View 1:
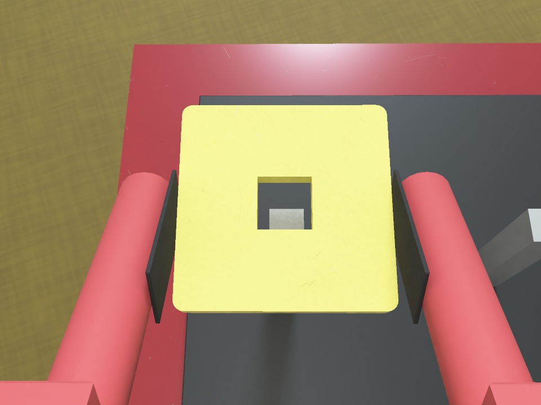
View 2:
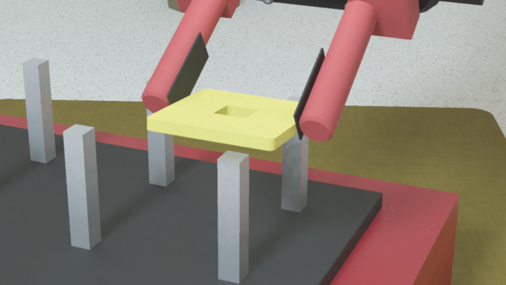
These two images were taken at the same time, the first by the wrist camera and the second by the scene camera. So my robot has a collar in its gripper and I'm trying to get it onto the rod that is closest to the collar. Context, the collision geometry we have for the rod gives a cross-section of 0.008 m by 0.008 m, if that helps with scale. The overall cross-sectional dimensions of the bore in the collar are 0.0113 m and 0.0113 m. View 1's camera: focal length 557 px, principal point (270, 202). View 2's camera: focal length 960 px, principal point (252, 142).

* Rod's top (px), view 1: (286, 225)
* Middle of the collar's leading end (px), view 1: (284, 208)
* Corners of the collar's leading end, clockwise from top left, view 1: (185, 113), (382, 113), (394, 313), (175, 313)
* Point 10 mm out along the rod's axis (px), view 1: (287, 209)
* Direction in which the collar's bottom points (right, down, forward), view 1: [0.01, 0.28, 0.96]
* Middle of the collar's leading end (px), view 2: (235, 123)
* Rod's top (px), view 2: (233, 156)
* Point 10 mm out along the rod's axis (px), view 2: (233, 128)
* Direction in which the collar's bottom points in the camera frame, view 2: [-0.04, 0.95, 0.30]
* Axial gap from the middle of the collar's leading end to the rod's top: 11.9 mm
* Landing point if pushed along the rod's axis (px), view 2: (235, 156)
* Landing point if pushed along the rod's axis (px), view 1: (283, 226)
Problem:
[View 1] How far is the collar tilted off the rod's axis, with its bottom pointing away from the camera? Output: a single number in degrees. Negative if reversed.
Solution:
5
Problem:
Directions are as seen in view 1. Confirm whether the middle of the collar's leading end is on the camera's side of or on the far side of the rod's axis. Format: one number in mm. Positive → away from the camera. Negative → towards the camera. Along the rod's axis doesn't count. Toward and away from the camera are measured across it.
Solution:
-0.4
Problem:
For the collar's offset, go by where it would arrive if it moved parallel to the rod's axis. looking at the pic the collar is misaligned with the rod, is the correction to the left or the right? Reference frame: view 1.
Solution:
to the right
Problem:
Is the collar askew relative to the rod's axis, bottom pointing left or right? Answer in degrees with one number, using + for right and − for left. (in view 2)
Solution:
-2
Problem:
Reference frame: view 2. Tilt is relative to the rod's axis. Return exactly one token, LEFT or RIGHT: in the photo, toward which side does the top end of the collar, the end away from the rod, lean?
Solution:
RIGHT
